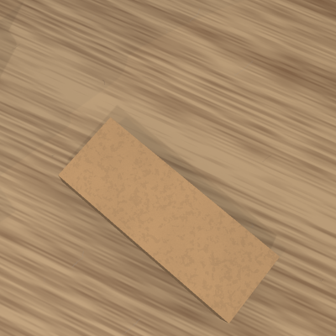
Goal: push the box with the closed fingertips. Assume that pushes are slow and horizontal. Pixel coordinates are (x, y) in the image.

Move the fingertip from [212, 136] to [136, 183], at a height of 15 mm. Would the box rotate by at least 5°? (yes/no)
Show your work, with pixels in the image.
In the image, it goes mostly left.
The center of mass is at [164, 217].
The push's line passes above the center of mass.
Pushing left, above the center of mass, turns it counterclockwise.
Answer: yes
